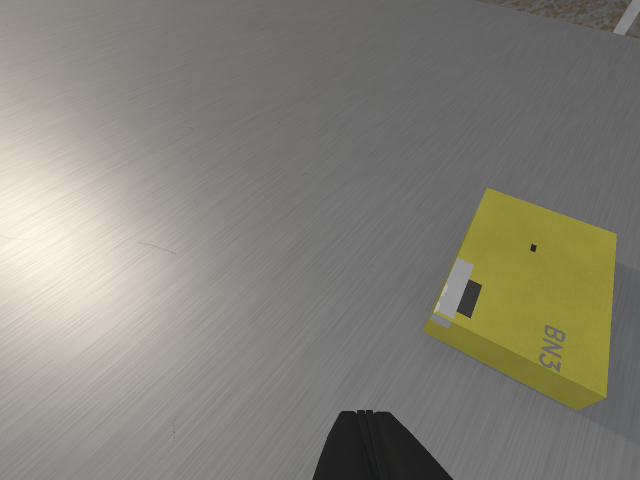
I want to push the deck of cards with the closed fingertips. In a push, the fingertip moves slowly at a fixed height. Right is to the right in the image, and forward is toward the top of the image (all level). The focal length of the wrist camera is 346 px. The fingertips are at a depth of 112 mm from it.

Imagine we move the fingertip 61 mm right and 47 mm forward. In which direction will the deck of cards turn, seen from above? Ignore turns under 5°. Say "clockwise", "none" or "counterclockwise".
none

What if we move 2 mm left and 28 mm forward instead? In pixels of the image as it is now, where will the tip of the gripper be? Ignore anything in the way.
(353, 346)

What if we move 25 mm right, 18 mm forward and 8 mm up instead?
(436, 366)

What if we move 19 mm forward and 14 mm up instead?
(364, 358)

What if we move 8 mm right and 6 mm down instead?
(387, 434)
